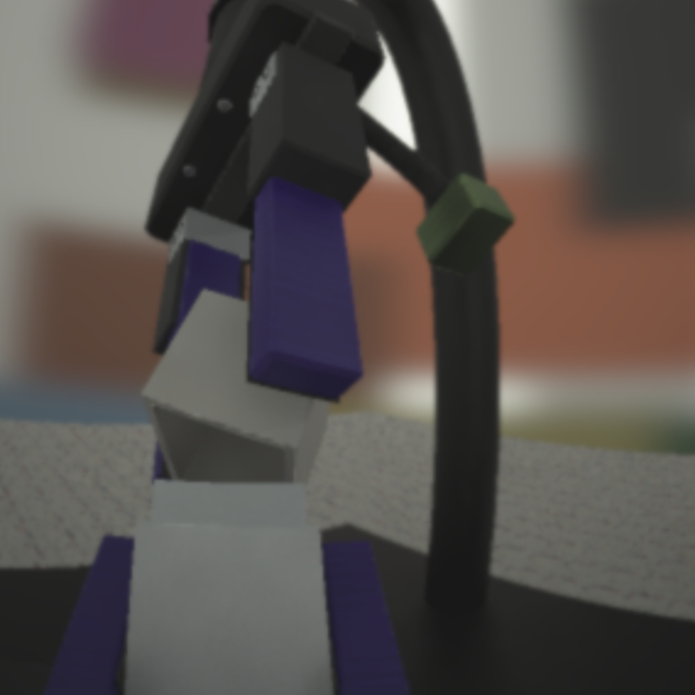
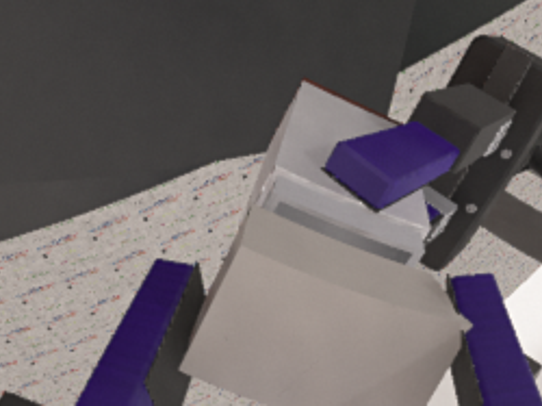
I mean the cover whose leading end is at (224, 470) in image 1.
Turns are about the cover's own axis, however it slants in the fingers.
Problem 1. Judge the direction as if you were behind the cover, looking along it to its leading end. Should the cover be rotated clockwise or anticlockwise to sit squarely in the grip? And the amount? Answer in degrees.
25° anticlockwise
